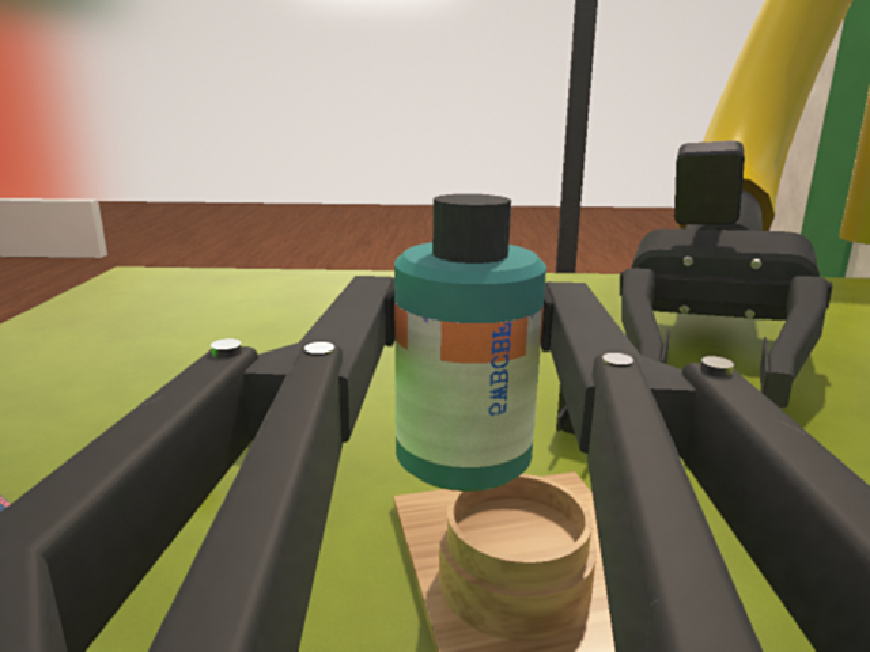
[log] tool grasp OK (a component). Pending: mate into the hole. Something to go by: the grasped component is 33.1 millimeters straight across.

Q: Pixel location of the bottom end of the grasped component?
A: [463, 457]
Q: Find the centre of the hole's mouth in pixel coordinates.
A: [518, 512]
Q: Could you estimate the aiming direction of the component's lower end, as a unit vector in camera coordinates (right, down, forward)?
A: [-0.02, 0.94, 0.34]
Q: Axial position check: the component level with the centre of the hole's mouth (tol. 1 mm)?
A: no
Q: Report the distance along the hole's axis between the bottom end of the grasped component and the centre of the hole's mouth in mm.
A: 23 mm
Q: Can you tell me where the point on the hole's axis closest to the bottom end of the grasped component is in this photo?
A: [523, 437]
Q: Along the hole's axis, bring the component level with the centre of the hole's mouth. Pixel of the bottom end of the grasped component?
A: [461, 536]
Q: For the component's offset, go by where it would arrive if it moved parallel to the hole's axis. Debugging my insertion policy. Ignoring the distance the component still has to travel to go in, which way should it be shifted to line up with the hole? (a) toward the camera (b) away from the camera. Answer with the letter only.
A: b
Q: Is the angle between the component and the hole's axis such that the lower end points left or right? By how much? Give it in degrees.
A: left, 1 deg
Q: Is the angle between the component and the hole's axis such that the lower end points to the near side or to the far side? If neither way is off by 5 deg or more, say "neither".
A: neither
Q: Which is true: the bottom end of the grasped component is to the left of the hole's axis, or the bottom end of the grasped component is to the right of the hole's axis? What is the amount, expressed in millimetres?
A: left, 15 mm
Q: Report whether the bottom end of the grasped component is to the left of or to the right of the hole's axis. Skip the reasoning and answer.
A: left
